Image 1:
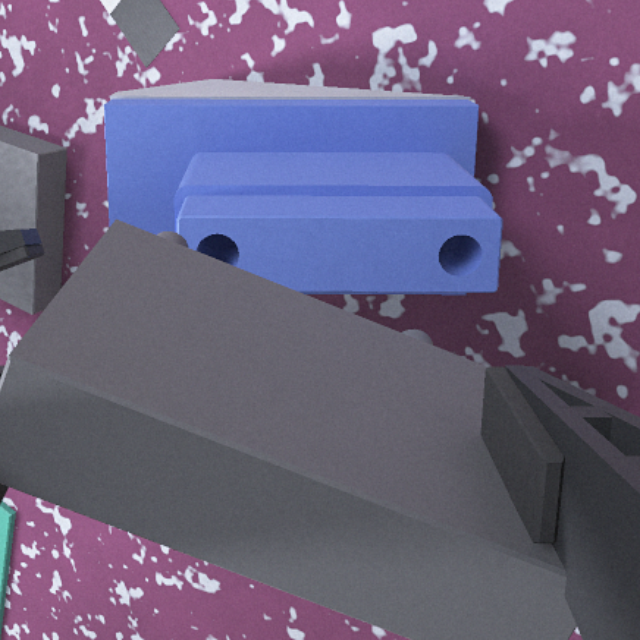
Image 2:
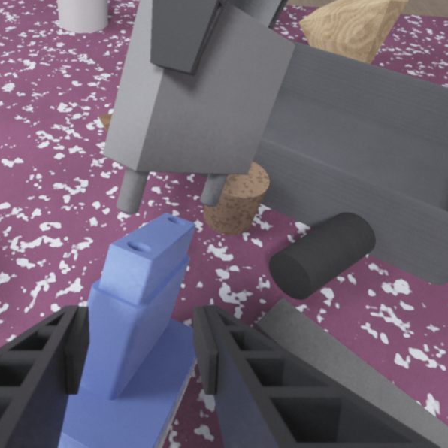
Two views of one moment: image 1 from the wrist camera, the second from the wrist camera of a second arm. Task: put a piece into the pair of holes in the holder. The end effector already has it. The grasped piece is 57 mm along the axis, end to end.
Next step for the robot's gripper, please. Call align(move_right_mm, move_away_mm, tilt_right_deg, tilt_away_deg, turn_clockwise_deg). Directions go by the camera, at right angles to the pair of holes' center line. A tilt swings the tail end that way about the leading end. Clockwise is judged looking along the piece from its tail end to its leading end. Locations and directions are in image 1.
align(8.8, -1.8, 2, 0, -22)
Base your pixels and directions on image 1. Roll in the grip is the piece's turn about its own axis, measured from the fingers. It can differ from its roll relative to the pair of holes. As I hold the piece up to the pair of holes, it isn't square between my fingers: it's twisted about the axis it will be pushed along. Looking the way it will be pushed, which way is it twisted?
Clockwise
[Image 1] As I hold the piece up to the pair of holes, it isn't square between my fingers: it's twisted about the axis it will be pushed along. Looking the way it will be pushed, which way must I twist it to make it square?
Counterclockwise
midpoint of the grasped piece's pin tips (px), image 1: [291, 297]
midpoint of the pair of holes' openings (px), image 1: [338, 255]
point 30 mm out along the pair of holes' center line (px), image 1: [357, 323]
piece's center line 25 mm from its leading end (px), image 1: [289, 370]
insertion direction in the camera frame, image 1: [0.01, -0.25, 0.97]
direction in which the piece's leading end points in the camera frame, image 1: [0.05, -0.26, 0.96]
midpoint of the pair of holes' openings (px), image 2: [160, 232]
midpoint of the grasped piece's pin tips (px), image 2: [172, 207]
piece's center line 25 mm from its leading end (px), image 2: [196, 129]
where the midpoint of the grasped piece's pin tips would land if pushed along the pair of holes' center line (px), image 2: [161, 241]
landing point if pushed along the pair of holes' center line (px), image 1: [289, 273]
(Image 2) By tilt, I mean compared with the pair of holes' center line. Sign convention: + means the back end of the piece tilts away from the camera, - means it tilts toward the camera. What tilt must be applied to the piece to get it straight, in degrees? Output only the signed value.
+2.5
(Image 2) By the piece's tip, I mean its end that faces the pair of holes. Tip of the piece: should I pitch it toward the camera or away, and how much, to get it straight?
Toward, 2.5°
